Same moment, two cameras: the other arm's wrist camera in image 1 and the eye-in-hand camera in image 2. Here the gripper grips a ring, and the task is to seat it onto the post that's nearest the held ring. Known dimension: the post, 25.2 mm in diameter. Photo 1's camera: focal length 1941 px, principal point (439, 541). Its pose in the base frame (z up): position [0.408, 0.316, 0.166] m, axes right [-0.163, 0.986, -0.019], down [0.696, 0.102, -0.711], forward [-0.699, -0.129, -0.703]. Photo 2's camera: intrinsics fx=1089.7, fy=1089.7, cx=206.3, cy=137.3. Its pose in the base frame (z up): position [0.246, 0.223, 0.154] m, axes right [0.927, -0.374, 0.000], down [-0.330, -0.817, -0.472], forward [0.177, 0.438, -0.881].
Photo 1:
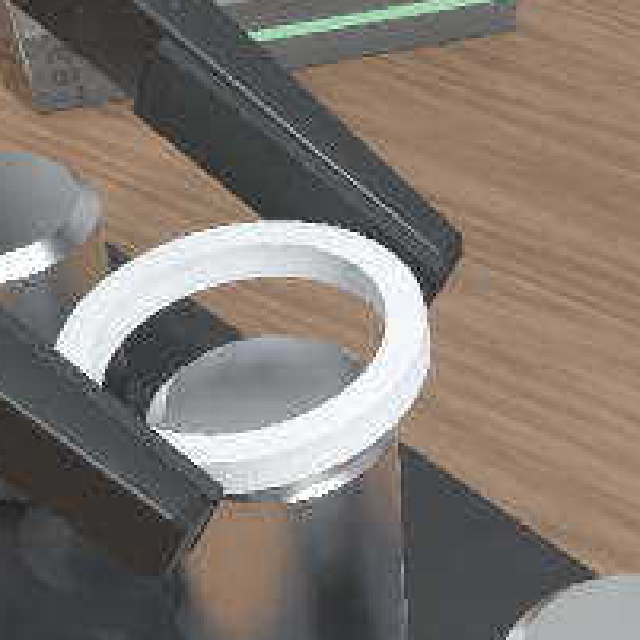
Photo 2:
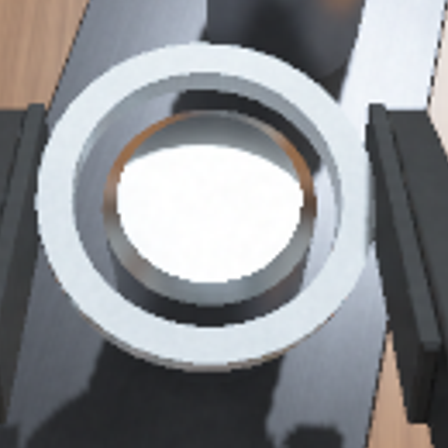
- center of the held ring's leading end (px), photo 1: (246, 368)
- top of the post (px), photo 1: (269, 402)
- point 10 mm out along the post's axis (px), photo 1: (261, 323)
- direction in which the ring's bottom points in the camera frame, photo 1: [0.12, 0.70, 0.70]
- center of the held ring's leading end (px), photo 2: (205, 207)
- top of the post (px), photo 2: (209, 195)
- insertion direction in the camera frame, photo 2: [0.00, 0.47, 0.88]
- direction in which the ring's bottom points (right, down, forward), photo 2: [-0.06, 0.40, 0.92]
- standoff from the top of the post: 2.9 mm
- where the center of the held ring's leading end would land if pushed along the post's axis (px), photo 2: (205, 217)
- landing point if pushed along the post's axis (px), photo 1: (249, 390)

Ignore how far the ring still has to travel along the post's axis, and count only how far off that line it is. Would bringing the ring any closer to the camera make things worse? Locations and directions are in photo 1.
No

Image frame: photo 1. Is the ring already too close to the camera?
No
